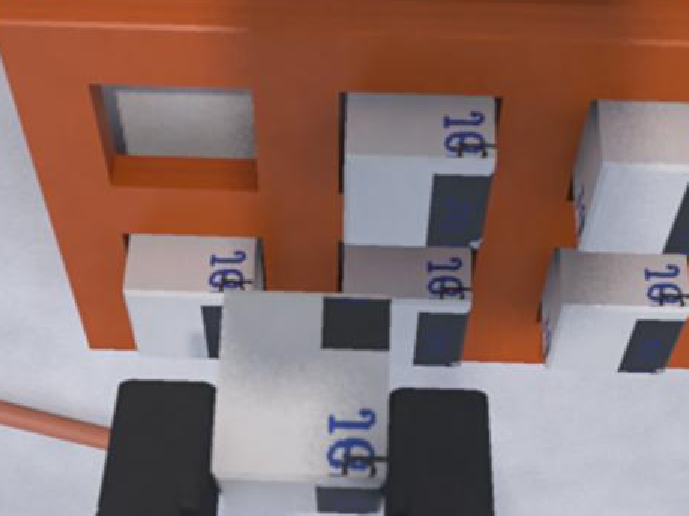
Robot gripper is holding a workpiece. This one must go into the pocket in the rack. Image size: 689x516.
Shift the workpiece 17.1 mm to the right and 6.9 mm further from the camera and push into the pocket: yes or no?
No. That move goes the wrong way. Swing the workpiece's rear end 13 degrees nearer to the camera, pivoting on its leading end. Shift the workpiece 17.1 mm to the left and 6.9 mm further from the camera. Then push it straight in.
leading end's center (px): (309, 318)
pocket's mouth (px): (177, 140)
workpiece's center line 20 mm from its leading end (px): (300, 497)
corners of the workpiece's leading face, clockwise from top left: (230, 289), (385, 295), (381, 343), (241, 338)
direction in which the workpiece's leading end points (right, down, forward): [0.04, -0.96, 0.29]
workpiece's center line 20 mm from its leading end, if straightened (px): (300, 483)
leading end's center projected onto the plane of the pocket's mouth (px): (320, 118)
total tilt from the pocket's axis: 13 degrees
